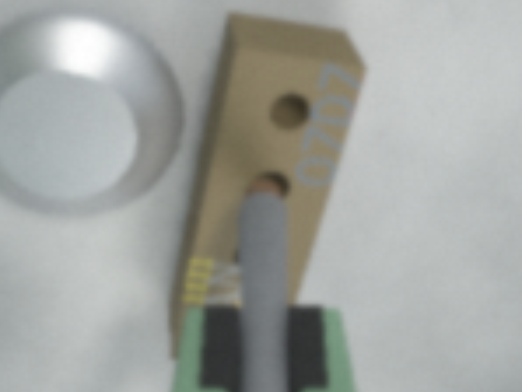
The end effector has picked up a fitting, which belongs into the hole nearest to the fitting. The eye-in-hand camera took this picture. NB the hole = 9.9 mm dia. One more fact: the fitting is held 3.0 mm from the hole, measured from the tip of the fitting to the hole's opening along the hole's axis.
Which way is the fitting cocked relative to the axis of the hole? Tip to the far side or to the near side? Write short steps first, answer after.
If it were straight, the fitting would be seen about 34° from end-on
It's seen about 29° from end-on
Its tail end leans 34 - 29 = 5° to the near side, so its tip points to the far side
Final answer: far side
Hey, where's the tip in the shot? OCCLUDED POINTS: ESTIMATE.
(263,194)
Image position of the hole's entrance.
(270,188)
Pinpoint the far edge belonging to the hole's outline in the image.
(274,204)
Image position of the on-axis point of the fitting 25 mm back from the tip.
(263,250)
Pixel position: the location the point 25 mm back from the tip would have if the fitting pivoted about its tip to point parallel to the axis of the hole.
(277,257)
